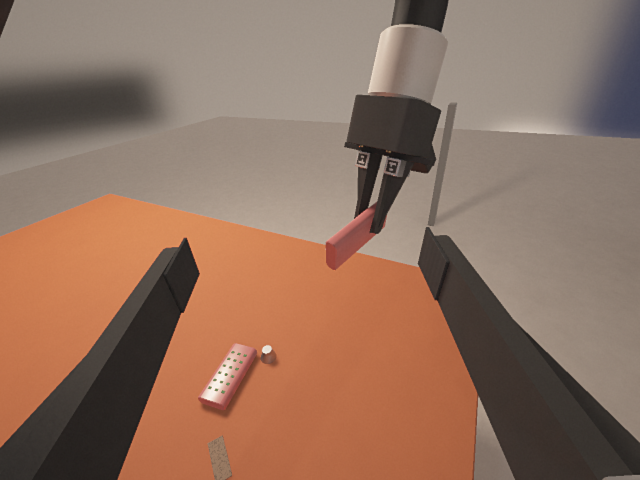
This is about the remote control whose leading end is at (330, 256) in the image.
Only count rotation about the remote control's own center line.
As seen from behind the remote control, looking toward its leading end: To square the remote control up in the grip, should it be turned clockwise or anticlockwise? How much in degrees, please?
clockwise, 10.8°
